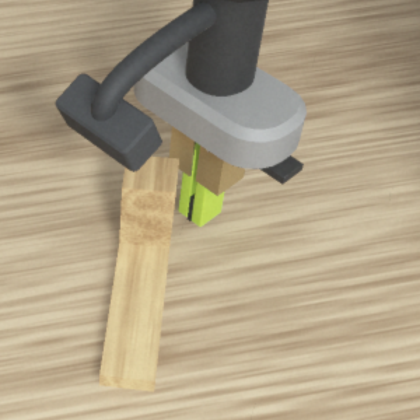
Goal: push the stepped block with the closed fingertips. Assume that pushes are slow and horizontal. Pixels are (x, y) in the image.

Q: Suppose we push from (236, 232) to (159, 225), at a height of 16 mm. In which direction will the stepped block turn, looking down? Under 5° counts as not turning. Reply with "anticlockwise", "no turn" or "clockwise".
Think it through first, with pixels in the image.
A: In the image, it goes mostly left.
The center of mass is at (143, 248). Projected to the push's height, it's at (143, 253).
The push's line passes above the center of mass.
Pushing left, above the center of mass, turns it counterclockwise.
Answer: anticlockwise
